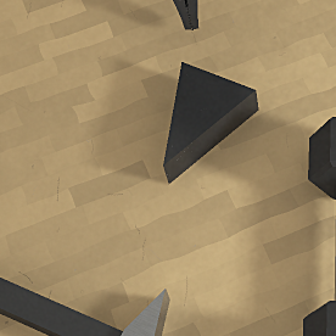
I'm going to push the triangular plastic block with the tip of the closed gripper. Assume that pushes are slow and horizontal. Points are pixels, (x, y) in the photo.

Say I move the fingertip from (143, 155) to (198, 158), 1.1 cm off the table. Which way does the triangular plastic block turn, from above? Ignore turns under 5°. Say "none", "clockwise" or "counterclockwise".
counterclockwise
